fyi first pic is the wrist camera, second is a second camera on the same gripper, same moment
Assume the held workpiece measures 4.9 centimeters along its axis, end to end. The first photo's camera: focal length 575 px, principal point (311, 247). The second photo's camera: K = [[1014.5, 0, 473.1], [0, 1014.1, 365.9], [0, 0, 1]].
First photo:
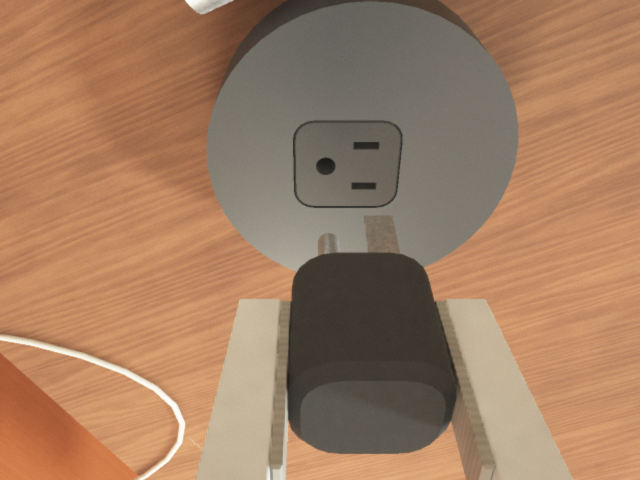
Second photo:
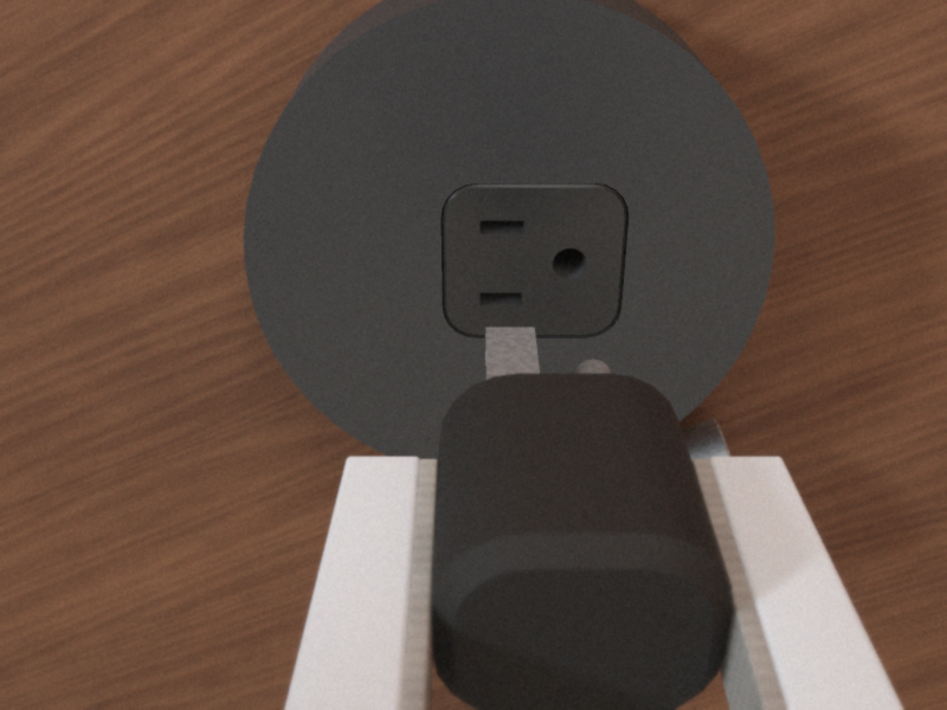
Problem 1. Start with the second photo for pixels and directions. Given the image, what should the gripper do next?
It's lined up and straight, so slide it straight in.
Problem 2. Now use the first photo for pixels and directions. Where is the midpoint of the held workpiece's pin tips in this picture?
(353, 240)
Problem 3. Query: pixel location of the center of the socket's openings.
(346, 166)
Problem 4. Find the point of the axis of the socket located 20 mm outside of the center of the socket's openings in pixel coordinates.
(350, 204)
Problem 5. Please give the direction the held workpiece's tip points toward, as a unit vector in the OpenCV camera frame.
[0.00, -0.60, 0.80]
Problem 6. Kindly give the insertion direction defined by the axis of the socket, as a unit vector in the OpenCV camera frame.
[0.00, -0.60, 0.80]
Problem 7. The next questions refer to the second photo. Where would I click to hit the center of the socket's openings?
(533, 263)
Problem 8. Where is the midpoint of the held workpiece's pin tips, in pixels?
(547, 373)
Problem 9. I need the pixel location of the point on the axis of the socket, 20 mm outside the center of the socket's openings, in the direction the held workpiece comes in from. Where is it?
(540, 320)
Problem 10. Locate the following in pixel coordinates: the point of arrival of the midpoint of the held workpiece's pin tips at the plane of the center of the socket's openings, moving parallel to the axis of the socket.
(534, 263)
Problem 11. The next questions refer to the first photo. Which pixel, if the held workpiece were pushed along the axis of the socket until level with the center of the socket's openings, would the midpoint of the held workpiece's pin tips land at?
(346, 166)
